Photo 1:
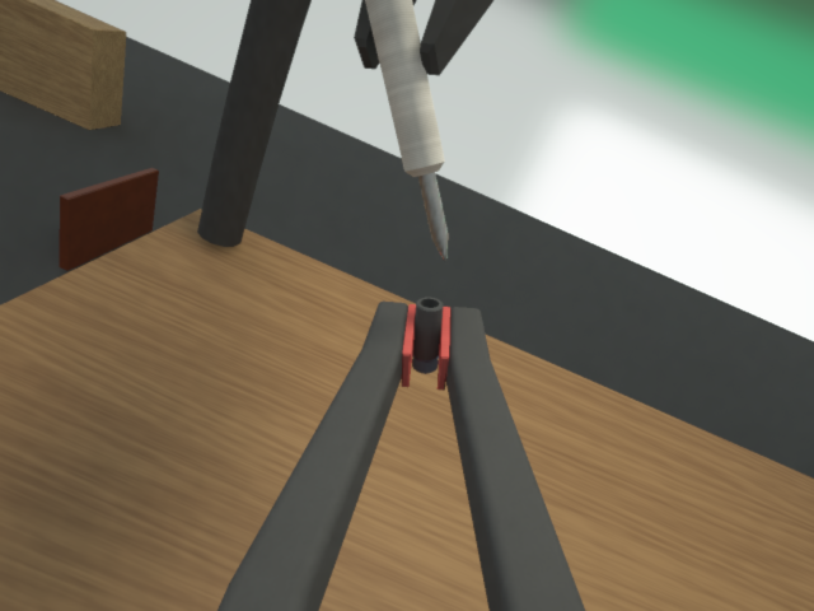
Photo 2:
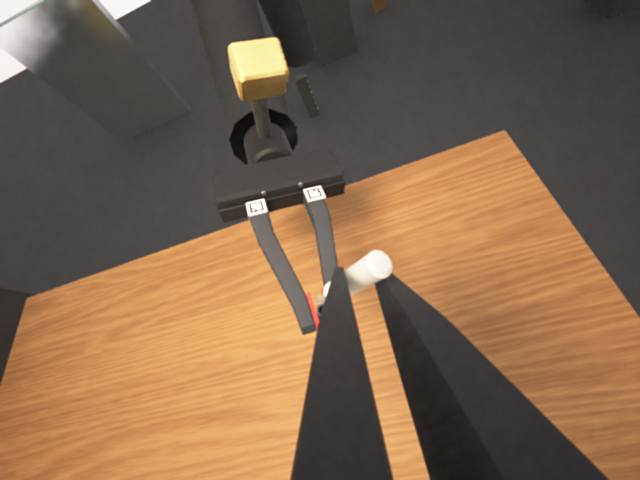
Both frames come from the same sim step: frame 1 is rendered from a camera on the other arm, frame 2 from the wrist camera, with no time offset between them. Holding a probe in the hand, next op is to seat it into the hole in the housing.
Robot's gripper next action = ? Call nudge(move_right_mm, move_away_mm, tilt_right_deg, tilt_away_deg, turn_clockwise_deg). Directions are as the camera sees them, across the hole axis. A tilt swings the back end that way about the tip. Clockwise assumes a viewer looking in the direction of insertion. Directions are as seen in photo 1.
nudge(-3.5, 1.5, 17, -11, 0)
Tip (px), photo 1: (445, 261)
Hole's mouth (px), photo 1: (429, 303)
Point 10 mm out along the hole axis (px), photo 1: (432, 273)
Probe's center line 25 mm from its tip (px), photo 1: (425, 171)
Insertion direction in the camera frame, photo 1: [-0.04, 0.87, 0.49]
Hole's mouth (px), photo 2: (322, 309)
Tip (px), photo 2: (316, 302)
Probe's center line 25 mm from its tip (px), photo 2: (332, 292)
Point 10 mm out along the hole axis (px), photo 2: (323, 305)
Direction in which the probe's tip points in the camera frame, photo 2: [-0.34, 0.39, 0.86]
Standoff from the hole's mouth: 14.8 mm
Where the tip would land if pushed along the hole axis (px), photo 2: (316, 309)
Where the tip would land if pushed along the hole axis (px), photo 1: (441, 306)
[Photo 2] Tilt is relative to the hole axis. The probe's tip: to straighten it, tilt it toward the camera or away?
Toward, by 5°.
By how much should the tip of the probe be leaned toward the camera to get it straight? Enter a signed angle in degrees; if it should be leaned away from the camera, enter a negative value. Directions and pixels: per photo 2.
5°
